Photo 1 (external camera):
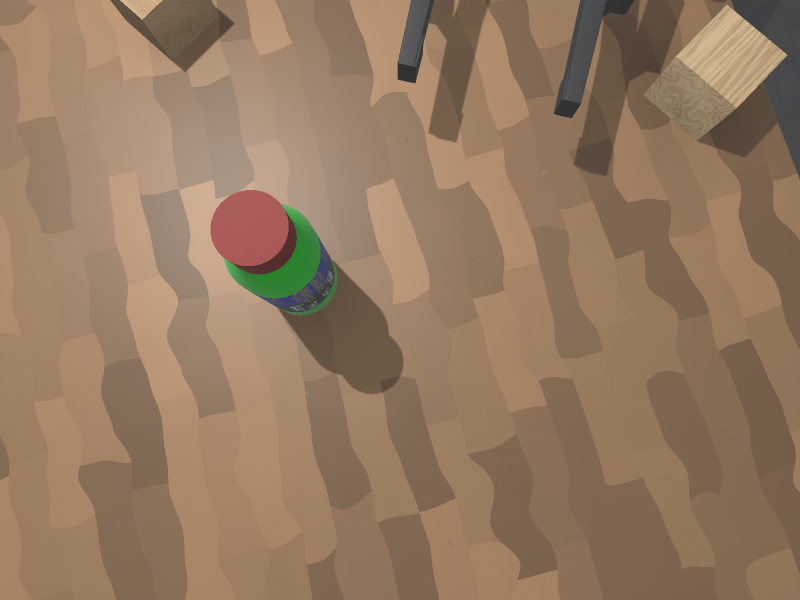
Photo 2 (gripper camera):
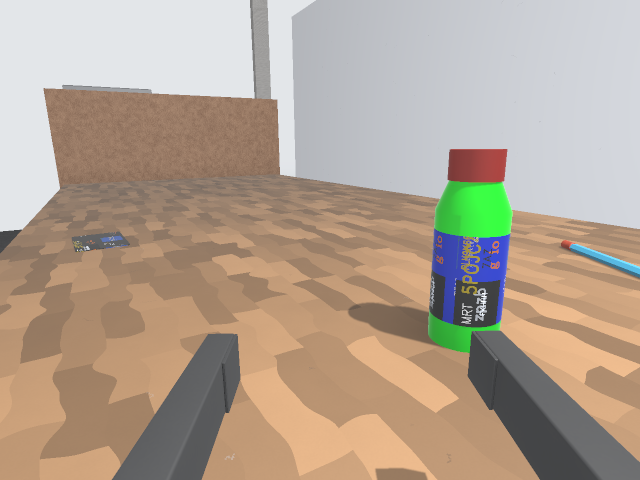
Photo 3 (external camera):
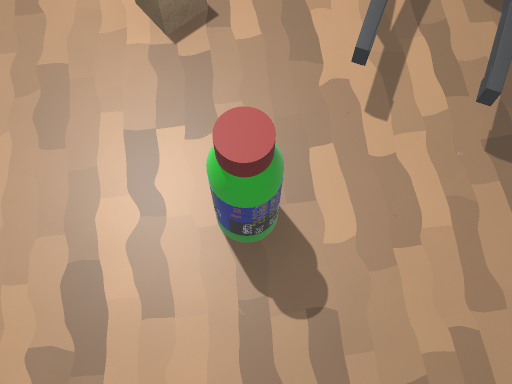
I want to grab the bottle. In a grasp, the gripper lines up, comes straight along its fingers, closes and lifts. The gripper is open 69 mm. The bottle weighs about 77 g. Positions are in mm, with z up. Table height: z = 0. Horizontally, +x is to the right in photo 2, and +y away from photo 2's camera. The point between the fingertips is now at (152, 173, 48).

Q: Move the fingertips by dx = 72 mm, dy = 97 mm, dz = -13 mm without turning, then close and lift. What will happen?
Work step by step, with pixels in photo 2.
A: Open fingertips: (407, 282) and (532, 281)
Their height above the table: 35 mm
Way in: clear.
The fingers overlap it by 14 mm from their tips.
Width at the pads: 36 mm
Once gripped, the pads press on it about 20° from head-on.
Weight: about 77 g
Center of mass: (468, 257)
The pads can hold that.
Answer: It's held firmly, and lifts cleanly.

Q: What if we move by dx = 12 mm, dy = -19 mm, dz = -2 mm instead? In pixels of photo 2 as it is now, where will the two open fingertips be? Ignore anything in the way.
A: (271, 403) and (541, 400)

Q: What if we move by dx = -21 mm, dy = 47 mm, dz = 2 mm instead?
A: (210, 293) and (376, 291)

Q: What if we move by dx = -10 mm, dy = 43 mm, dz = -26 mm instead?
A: (241, 358) and (403, 356)
